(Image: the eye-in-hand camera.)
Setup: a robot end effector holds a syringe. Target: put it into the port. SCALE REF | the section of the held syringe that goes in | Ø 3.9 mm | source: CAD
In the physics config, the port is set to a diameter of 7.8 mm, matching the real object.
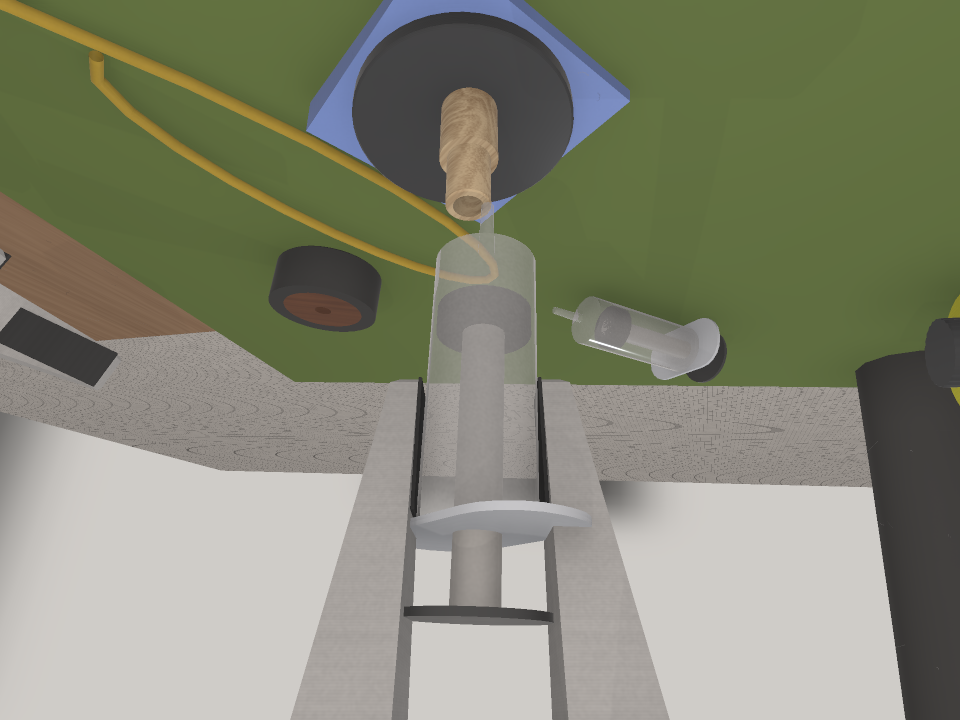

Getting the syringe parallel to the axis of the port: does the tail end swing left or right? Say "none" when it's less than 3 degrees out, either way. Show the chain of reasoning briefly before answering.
Tip at [487, 206]
50 mm back along its center line: [481, 388]
If it were straight, that would be at [489, 388]
The difference has a component of 7.1 px left
At about 4.7 px/mm, that's 7.1 / 4.7 = 1.5 mm
Its tail end leans asin(1.5 / 50) = 2° that way, so its tip points right
Final answer: none
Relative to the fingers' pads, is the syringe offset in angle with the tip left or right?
right
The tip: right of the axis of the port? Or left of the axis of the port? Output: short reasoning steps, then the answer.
Tip at [487, 206], port at [468, 206]
Gap along the axis ≈ 0.2 mm
Pushed straight in, it lands at [487, 205]
Its miss has a component of 19.4 px right
Scale that way ≈ 3.97 px/mm
Offset = 19.4 / 3.97 = 4.9 mm
Final answer: right
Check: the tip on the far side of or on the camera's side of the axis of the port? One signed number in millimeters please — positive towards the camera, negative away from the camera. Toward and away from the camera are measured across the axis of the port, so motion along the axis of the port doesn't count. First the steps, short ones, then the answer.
Tip at [487, 206], port at [468, 206]
Gap along the axis ≈ 0.2 mm
Pushed straight in, it lands at [487, 205]
Its miss has a component of 0.7 px towards the camera
Scale that way ≈ 2.73 px/mm
Offset = 0.7 / 2.73 = 0.3 mm
Final answer: 0.3
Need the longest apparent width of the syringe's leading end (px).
13 px
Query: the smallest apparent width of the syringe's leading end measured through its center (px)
9 px
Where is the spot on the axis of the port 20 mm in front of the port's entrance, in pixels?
[467, 271]
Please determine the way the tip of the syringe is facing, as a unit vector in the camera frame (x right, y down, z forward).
[0.03, -0.89, 0.45]
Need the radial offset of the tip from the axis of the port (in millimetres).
4.9 mm
